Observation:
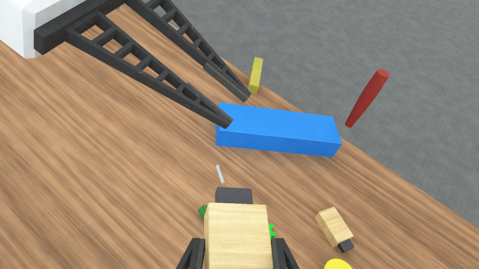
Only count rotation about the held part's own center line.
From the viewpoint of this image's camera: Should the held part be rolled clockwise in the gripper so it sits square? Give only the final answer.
No
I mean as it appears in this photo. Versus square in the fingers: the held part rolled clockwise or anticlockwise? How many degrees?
Clockwise, 12°
